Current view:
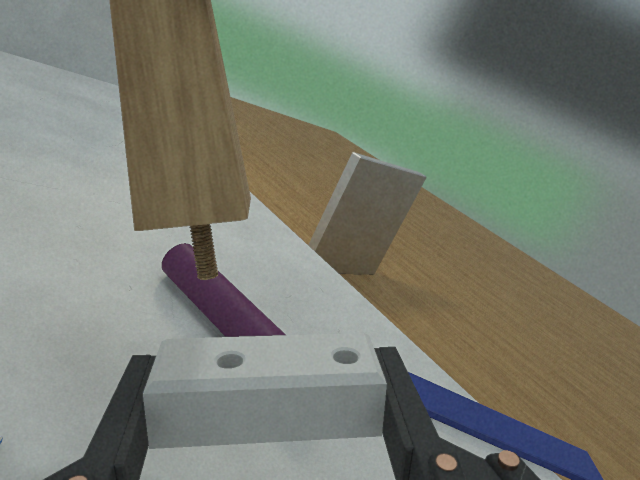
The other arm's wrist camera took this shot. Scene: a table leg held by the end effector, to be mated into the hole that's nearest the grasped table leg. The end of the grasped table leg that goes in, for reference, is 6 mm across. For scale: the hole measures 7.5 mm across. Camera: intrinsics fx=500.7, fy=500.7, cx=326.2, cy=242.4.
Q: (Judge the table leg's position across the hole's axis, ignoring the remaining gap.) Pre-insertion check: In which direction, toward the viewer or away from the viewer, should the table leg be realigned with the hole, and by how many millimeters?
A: Toward the viewer, 9 mm
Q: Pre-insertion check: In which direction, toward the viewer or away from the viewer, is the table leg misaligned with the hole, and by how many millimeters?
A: Away from the viewer, 9 mm
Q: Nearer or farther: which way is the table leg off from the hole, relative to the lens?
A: Farther
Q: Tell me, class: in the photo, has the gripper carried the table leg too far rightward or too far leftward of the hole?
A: It has carried it too far leftward.
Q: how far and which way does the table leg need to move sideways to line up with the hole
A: 5 mm right
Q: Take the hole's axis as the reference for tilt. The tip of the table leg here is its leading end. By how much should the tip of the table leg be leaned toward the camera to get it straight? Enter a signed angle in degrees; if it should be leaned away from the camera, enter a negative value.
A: -5°
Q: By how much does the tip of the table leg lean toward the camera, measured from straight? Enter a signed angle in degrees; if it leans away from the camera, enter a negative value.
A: 5°
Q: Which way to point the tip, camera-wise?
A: Away from the camera.
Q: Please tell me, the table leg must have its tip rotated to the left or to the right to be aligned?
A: To the left.
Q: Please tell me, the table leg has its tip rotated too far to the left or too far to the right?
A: Too far to the right.
